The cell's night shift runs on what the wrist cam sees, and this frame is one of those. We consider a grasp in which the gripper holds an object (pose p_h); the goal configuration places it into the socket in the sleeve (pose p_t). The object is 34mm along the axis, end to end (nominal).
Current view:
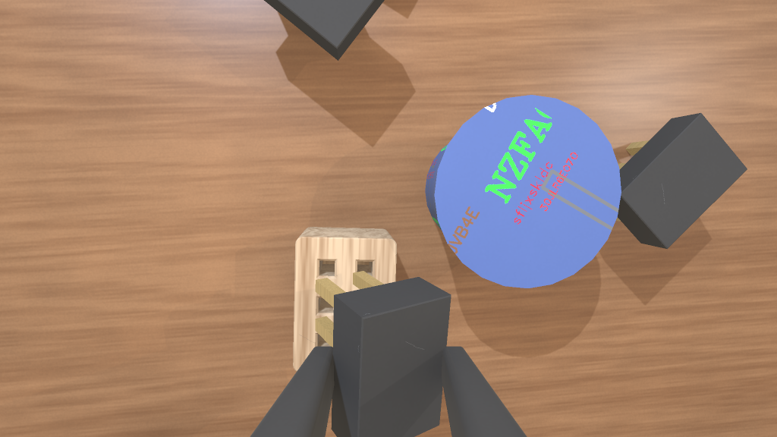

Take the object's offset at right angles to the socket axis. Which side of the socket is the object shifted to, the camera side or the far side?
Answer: The far side, 1 mm.
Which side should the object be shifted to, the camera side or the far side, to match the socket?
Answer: The camera side, 1 mm.
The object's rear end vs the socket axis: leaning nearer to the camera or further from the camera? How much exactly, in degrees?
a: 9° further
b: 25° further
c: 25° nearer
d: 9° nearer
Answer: a
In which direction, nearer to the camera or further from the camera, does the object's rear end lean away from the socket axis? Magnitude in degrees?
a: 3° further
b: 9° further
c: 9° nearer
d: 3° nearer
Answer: b
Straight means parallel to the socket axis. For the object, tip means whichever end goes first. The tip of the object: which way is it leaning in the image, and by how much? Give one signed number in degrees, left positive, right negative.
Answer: 29°
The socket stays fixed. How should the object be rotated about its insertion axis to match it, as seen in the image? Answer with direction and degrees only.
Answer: clockwise 3 degrees
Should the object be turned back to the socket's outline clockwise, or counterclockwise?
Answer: clockwise
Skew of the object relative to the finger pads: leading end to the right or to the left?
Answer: Left
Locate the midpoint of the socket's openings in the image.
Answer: (344, 306)
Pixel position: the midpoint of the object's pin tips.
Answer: (339, 318)
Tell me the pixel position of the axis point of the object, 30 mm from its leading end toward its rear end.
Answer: (396, 369)
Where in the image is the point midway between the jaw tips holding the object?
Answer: (388, 359)
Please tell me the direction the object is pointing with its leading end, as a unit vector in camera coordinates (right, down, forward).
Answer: [-0.55, -0.23, 0.80]
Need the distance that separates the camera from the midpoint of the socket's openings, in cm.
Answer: 14.2 cm
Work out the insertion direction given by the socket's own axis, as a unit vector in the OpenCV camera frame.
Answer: [-0.09, -0.09, 0.99]
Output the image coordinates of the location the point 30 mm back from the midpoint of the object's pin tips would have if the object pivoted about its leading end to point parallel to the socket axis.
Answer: (336, 360)
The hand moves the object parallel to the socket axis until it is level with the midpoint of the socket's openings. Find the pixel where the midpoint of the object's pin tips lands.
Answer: (339, 309)
